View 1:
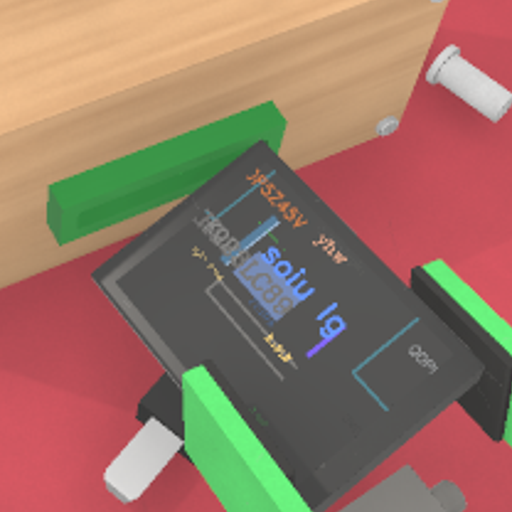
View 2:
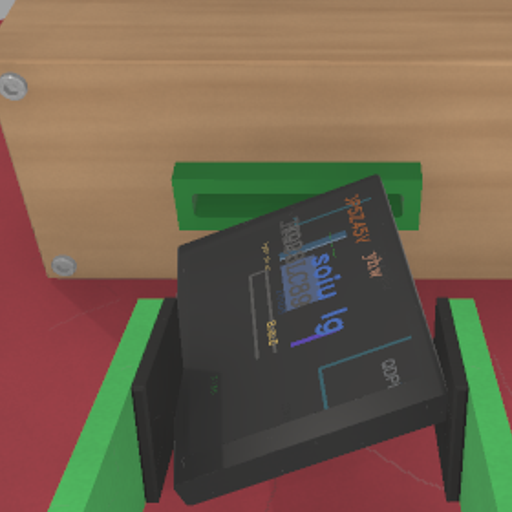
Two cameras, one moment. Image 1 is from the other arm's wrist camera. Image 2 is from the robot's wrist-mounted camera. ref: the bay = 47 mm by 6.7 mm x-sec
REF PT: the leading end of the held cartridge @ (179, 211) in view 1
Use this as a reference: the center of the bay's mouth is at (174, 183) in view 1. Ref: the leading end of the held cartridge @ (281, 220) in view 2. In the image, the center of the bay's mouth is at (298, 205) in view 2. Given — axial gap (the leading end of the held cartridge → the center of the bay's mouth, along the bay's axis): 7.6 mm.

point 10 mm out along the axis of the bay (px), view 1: (197, 219)
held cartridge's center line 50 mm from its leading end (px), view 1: (338, 389)
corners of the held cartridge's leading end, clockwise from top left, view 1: (89, 273), (261, 137), (265, 151), (96, 284)
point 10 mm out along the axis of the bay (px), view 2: (296, 234)
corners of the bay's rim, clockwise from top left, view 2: (191, 193), (404, 194), (402, 217), (194, 217)
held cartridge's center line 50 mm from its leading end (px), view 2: (304, 386)
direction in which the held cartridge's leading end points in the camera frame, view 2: [-0.14, -0.61, 0.78]
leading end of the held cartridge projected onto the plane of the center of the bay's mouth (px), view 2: (283, 199)
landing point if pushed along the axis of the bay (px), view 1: (162, 183)
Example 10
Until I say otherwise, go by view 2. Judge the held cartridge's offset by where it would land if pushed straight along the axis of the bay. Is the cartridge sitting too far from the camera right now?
No
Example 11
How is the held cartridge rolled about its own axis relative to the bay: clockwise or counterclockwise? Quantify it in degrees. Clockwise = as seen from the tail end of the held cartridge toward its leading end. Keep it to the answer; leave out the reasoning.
counterclockwise, 18.8°
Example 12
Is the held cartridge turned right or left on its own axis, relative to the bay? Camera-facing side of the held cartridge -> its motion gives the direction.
left
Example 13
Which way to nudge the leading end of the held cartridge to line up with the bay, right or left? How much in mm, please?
right, 3.4 mm
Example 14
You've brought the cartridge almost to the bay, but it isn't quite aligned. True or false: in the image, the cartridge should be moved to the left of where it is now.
False
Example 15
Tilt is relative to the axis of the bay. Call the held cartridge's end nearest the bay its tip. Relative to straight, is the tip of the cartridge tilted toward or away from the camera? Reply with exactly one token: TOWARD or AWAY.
AWAY
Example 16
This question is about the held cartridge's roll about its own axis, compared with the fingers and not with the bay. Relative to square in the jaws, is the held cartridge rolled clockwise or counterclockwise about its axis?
counterclockwise
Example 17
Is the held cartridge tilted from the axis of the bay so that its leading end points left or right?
left
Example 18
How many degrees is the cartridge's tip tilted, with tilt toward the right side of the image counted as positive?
-7.2°
